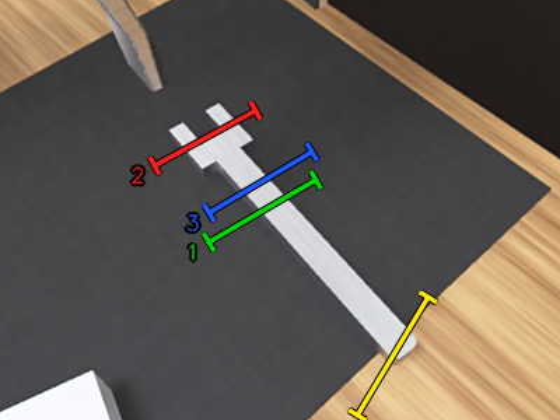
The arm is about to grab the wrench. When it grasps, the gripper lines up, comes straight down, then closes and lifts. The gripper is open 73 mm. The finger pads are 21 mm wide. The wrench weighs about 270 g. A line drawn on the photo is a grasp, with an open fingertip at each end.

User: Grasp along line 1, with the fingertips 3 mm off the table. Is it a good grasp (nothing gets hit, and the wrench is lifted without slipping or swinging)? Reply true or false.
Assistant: true
